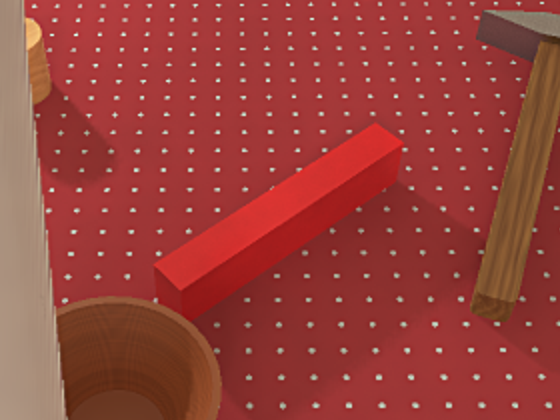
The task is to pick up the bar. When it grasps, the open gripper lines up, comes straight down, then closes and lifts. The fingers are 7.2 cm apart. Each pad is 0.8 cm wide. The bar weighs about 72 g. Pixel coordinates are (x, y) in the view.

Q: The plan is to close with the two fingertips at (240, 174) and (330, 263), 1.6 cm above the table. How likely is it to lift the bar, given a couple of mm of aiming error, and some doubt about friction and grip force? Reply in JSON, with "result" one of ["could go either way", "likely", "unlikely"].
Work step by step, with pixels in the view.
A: Way in: clear.
The fingers overlap it by 1.2 cm from their tips.
Width at the pads: 2.0 cm
Once gripped, the pads press on it about 5° from head-on.
Weight: about 72 g
Center of mass: (283, 219), 0.1 cm horizontally from the middle of where it's gripped
The pads can hold that.
Answer: {"result": "likely"}
